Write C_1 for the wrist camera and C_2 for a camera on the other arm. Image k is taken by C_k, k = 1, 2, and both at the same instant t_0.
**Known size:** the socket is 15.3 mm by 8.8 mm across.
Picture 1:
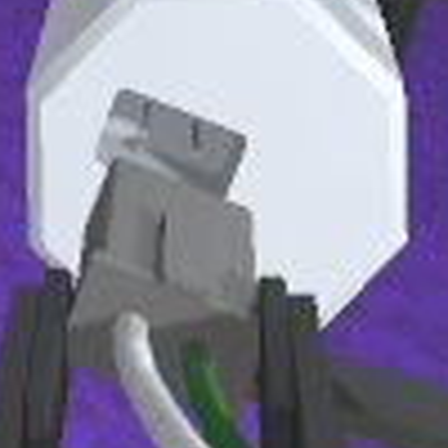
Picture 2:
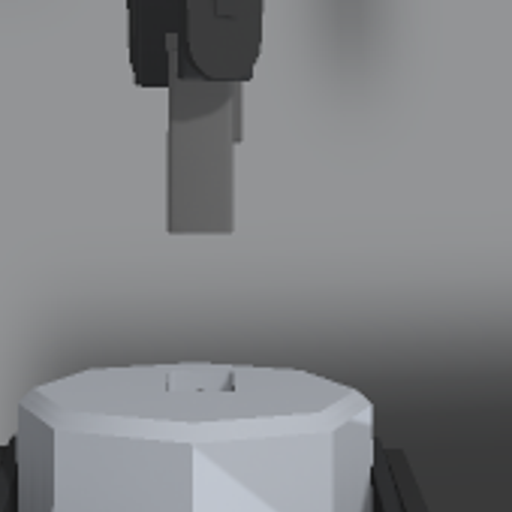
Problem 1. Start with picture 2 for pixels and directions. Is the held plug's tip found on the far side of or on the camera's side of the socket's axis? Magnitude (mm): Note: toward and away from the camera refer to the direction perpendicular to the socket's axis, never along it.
Camera's side, 0.2 mm
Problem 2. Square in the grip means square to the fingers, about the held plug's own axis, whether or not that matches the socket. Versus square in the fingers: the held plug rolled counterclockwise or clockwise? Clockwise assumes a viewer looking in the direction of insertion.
Clockwise
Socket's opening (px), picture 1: (170, 148)
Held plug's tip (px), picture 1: (168, 220)
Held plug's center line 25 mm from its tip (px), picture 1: (163, 338)
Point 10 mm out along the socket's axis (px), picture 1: (168, 183)
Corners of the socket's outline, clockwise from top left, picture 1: (119, 85), (250, 137), (220, 211), (90, 159)
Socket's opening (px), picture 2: (200, 381)
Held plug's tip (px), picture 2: (200, 230)
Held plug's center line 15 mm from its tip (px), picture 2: (200, 117)
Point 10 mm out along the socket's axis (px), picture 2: (200, 302)
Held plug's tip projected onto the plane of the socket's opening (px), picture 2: (200, 381)
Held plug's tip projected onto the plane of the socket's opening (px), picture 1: (171, 148)
